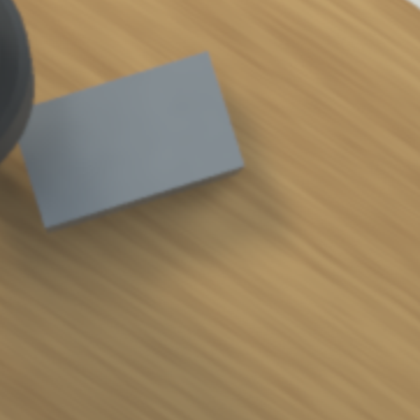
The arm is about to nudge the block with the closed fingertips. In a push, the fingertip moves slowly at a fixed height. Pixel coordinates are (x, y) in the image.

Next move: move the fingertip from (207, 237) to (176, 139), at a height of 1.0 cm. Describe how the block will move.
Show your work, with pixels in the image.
In the image, it goes mostly up.
The center of mass is at (125, 144).
The push's line passes right of the center of mass.
Pushing up, right of the center of mass, turns it counterclockwise.
Answer: It slides, and turns counterclockwise by about 30° (seen from above).
